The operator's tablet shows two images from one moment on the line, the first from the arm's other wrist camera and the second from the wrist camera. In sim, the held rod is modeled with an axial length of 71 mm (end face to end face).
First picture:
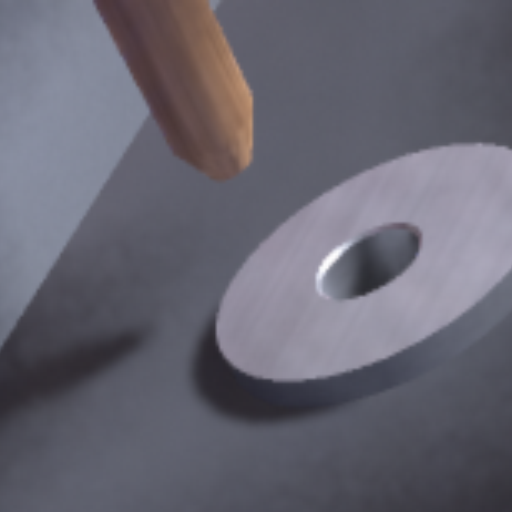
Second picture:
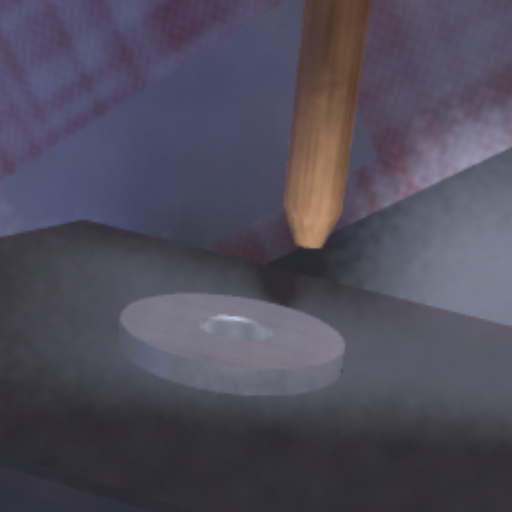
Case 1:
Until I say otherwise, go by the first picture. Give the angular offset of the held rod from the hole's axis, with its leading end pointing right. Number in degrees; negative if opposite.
1
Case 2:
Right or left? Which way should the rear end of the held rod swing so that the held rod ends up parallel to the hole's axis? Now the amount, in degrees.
right, 1 degree
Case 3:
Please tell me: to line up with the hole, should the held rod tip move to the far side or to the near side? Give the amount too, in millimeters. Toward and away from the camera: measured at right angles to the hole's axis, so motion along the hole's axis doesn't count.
near side, 7 mm
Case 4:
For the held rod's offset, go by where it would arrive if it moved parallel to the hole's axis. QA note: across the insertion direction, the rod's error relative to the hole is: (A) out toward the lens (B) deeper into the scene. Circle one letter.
B
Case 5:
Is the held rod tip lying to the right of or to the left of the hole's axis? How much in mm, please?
left, 5 mm
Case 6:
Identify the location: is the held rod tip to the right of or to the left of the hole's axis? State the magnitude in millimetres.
left, 5 mm
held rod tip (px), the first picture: (232, 166)
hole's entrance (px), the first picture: (367, 261)
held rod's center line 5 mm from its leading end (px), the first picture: (197, 96)
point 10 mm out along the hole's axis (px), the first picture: (308, 115)
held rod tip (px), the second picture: (308, 244)
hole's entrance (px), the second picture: (236, 327)
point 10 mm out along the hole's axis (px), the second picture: (247, 200)
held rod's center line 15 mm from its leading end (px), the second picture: (332, 45)
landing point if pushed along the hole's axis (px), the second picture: (299, 314)
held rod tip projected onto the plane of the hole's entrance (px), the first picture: (269, 247)
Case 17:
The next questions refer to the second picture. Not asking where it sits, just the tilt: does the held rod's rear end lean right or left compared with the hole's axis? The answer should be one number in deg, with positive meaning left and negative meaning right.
0
